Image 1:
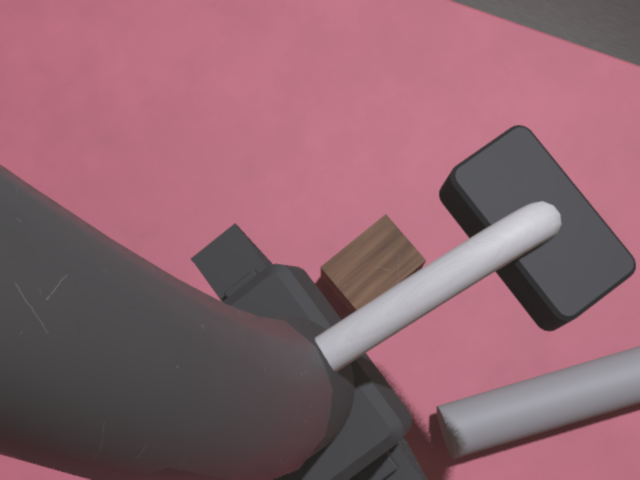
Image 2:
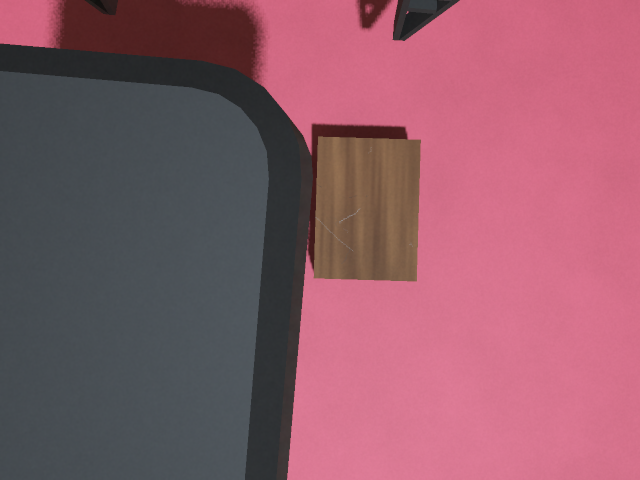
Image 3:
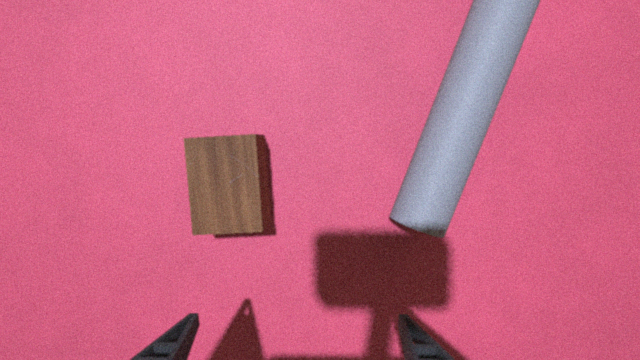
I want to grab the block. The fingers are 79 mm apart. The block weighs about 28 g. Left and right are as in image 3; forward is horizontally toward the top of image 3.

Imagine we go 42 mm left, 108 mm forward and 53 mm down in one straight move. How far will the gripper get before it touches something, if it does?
All the way
